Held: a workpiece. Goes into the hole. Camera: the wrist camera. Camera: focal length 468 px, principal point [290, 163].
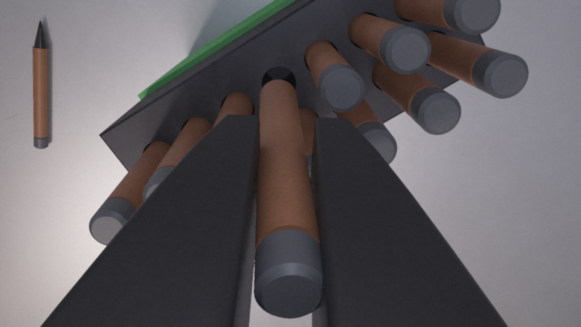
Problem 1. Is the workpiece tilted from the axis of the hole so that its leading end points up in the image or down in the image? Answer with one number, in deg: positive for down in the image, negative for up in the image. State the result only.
-8.0
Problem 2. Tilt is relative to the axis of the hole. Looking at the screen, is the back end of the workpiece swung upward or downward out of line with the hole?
downward
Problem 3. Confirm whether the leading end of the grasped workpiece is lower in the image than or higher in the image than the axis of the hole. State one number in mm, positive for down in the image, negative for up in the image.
-4.2
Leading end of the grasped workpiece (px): [276, 76]
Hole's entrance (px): [278, 83]
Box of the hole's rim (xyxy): [261, 66, 296, 100]
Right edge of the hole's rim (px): [296, 83]
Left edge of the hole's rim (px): [261, 83]
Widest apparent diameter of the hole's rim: 35 px
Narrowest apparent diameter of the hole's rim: 34 px
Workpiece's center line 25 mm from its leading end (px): [278, 109]
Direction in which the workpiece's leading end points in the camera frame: [-0.05, -0.48, 0.88]
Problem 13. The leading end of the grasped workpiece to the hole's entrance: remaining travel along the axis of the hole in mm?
Unclear from nearly end-on: probably 1 to 16 mm. A look from the side would help.
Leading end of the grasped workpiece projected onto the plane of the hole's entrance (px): [276, 69]
